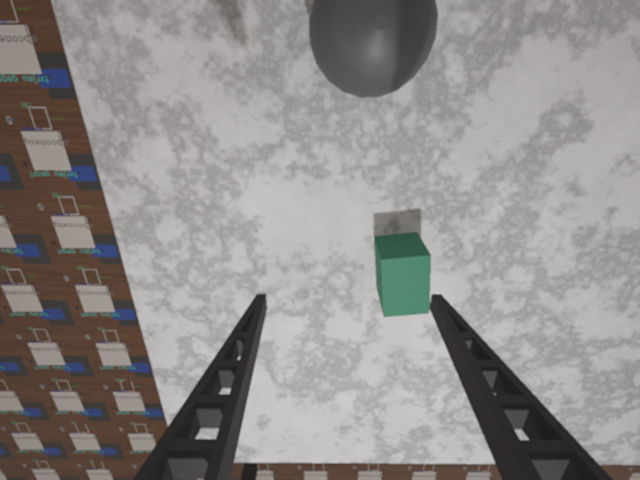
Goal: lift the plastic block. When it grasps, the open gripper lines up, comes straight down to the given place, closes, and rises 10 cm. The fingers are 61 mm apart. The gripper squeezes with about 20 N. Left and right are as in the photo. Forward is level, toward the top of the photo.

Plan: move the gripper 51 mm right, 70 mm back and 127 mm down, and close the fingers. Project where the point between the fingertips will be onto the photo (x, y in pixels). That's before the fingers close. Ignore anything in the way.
(399, 279)

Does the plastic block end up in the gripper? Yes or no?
Yes
